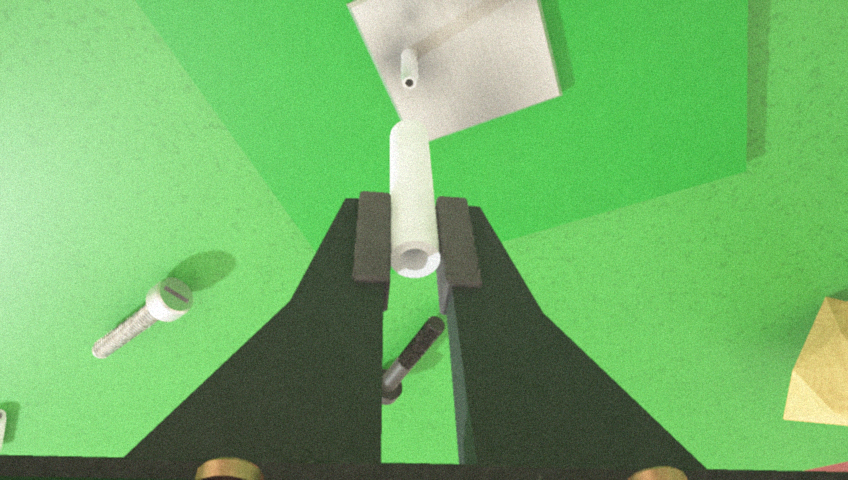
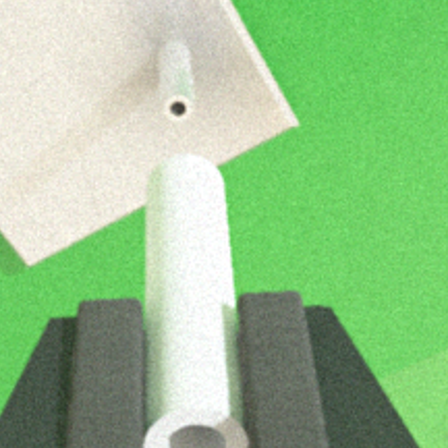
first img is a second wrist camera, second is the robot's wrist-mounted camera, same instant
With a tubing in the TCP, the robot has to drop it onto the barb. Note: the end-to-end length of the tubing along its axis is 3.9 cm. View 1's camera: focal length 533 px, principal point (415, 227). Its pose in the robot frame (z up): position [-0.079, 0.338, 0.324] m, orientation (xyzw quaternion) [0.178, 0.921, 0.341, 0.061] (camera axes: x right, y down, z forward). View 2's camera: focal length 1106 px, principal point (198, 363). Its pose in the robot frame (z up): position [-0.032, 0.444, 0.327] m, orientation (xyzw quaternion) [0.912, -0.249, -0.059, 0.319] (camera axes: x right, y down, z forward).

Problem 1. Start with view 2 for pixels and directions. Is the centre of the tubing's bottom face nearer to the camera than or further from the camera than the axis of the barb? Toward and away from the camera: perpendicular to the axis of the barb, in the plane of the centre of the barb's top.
nearer

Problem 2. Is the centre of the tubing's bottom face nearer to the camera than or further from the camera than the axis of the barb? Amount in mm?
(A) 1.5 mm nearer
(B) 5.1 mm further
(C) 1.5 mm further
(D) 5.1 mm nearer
A

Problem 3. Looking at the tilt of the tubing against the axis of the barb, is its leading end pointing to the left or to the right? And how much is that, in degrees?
1 degree right

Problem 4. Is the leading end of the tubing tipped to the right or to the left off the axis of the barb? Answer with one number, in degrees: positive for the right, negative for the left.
1
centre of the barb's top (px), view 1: (409, 82)
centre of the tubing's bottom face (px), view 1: (409, 135)
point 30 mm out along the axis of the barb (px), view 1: (409, 149)
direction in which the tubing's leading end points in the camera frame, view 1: [-0.03, -0.63, 0.77]
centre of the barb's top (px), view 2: (178, 108)
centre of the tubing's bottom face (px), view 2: (184, 187)
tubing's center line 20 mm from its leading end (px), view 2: (189, 300)
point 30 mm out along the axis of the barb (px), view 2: (189, 238)
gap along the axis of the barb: 22.2 mm
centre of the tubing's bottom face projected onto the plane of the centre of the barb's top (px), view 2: (176, 97)
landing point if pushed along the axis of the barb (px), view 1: (409, 88)
